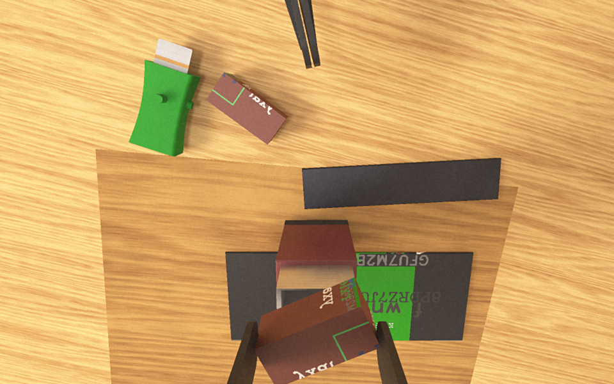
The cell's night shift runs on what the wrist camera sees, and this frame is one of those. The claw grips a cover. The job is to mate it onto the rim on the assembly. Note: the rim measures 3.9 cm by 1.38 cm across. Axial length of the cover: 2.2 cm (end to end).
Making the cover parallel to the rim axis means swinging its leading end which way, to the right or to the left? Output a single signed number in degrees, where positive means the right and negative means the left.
0
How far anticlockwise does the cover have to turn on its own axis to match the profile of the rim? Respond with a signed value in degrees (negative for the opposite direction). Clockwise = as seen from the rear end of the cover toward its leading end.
-25
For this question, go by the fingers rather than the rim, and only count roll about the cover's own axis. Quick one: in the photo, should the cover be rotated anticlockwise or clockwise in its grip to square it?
It should be rotated clockwise in its grip.
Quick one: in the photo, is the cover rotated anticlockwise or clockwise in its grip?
It's rotated anticlockwise in its grip.
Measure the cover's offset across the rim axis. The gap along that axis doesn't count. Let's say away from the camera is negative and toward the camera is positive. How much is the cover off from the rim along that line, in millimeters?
+2.5 mm
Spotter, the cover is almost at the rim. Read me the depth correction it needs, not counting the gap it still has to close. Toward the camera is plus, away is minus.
-2.5 mm
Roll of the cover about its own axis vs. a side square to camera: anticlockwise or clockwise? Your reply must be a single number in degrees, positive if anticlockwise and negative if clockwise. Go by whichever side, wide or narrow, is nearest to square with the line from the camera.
24
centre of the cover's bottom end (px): (316, 314)
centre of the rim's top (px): (316, 301)
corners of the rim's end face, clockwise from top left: (276, 288), (356, 288), (356, 313), (276, 313)
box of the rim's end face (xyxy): [276, 288, 356, 313]
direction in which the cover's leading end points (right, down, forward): [-0.01, -0.26, 0.97]
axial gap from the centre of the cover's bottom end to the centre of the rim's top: 14.2 mm
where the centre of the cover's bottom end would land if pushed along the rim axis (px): (316, 296)
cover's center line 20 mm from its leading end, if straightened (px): (316, 344)
